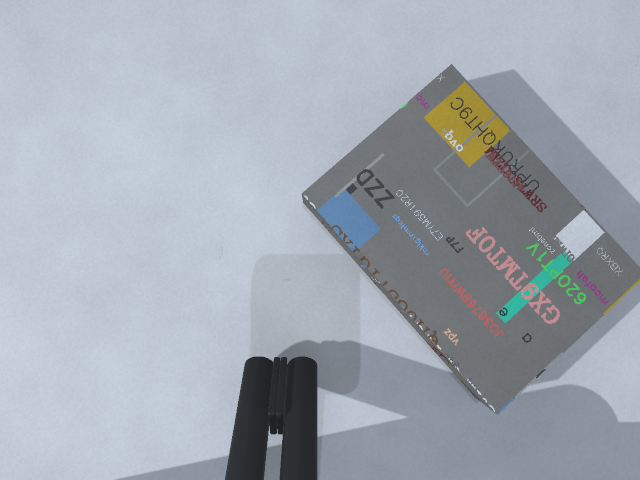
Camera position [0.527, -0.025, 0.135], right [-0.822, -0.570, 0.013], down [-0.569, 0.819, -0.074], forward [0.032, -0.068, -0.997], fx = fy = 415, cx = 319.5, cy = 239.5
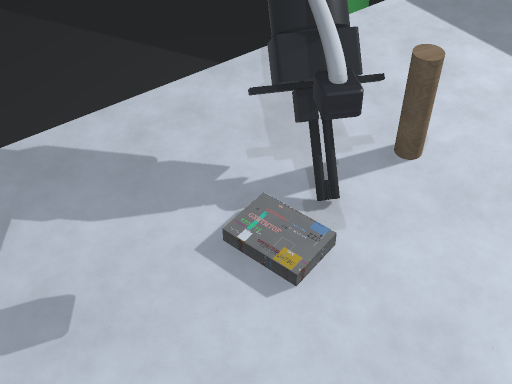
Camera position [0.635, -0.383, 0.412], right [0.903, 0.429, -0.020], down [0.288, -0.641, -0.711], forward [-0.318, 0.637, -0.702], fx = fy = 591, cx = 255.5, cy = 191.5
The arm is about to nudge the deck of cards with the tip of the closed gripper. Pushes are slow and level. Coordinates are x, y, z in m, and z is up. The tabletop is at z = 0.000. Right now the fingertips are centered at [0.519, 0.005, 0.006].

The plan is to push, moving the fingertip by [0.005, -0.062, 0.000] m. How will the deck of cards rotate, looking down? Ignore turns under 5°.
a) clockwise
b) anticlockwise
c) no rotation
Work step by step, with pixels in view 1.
The push goes from [281, 367] to [381, 194].
In view 1, it goes mostly up.
The center of mass is at [463, 236].
The push's line passes left of the center of mass.
Pushing up, left of the center of mass, turns it clockwise.
Answer: a

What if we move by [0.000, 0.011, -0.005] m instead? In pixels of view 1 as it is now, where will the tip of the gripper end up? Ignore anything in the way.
[262, 392]
